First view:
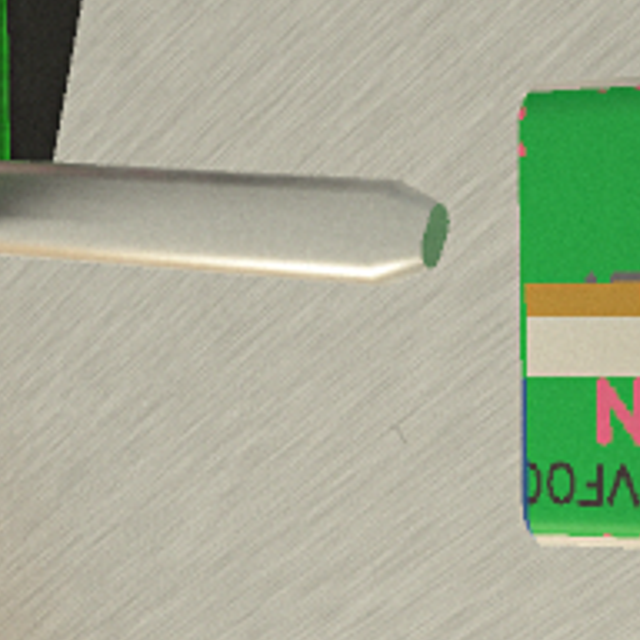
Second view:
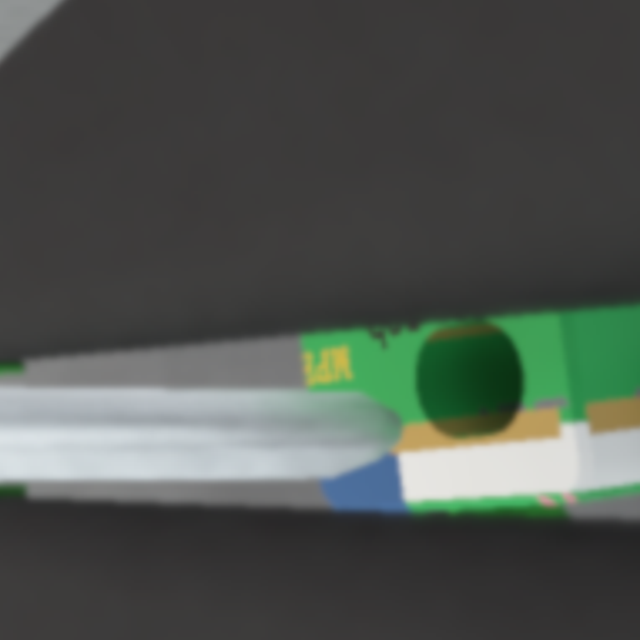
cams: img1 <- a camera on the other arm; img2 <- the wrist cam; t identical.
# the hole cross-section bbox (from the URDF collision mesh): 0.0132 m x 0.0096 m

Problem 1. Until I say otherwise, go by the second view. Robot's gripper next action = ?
Tilt the held part's back end 6 degrees toward the bottom of the picture and 5 degrees to the far side, pivoting on its leading end. Twist it 24 degrees clockwise, as seen from its back end. Move the held part 0.36 cm toward the top of the picture. Then push it straight in.

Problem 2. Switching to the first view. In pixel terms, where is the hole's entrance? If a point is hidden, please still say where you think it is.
(566, 245)

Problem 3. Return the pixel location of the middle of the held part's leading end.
(435, 236)

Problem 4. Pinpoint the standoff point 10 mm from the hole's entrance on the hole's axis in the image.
(449, 248)

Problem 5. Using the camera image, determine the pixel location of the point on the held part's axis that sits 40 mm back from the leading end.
(44, 210)

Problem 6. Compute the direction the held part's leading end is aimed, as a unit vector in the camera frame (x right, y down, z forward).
[0.88, 0.09, -0.47]

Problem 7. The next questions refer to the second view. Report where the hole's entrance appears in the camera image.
(467, 380)

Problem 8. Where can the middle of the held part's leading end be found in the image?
(380, 435)

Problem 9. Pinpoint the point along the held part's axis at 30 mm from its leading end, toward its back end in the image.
(63, 434)

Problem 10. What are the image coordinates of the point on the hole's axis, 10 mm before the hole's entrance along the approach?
(364, 393)

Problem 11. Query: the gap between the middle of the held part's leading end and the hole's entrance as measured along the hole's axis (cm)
0.96 cm

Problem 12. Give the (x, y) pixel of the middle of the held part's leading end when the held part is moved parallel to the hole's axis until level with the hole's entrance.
(480, 422)

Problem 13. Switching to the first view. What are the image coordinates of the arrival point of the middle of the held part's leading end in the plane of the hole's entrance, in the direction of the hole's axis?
(550, 232)

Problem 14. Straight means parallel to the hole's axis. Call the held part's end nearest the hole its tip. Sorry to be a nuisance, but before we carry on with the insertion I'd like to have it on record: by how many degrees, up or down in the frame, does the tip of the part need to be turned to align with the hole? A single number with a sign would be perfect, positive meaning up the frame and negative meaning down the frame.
+5°

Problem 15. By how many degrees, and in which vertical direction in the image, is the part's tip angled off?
5° down
